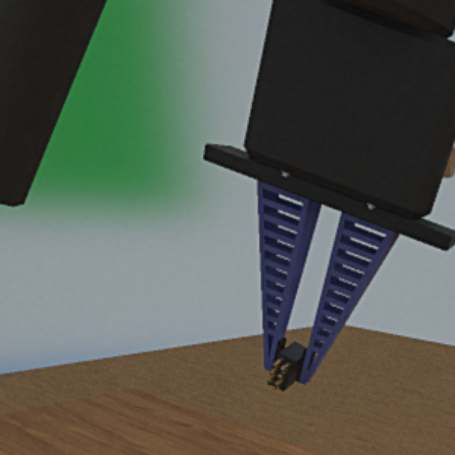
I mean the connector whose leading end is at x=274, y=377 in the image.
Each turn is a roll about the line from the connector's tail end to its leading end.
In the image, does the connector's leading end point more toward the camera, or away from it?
Toward
